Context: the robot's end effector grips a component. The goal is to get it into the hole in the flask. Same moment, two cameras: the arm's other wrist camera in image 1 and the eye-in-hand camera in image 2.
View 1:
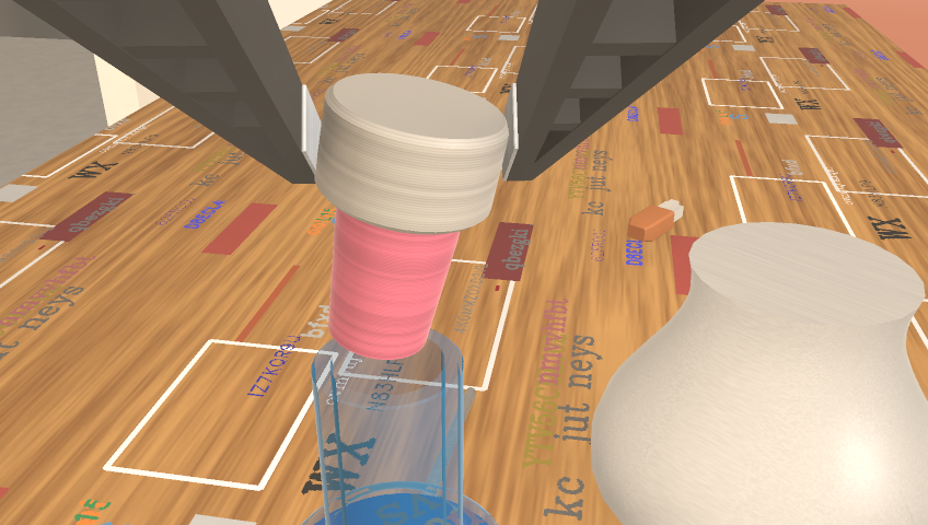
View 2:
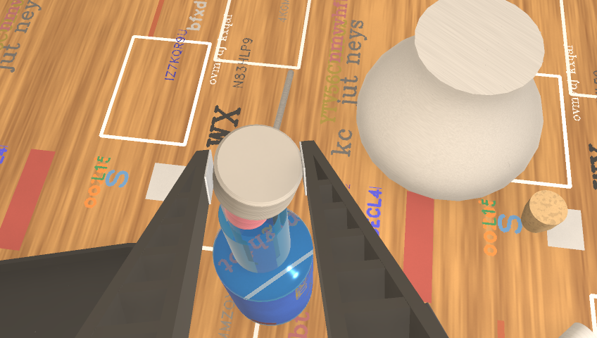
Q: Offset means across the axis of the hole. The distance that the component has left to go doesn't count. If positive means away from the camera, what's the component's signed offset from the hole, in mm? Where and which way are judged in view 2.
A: -0.8 mm
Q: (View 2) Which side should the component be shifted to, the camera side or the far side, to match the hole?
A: The far side, 0.8 mm.
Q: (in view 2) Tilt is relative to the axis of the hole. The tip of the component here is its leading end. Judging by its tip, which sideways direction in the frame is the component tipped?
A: Left
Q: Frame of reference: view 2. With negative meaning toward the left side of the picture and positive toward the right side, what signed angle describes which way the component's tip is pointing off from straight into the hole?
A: -11°
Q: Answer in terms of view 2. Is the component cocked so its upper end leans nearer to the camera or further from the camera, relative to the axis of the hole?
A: Nearer
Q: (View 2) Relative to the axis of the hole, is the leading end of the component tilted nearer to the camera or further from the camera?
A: Further
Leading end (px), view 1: [378, 329]
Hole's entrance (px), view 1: [387, 361]
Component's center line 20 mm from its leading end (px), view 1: [396, 228]
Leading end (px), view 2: [247, 207]
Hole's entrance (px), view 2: [252, 211]
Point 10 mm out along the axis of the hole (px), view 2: [249, 202]
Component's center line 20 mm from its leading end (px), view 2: [252, 188]
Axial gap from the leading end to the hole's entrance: 7.4 mm
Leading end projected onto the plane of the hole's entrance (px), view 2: [249, 214]
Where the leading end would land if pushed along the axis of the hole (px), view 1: [379, 365]
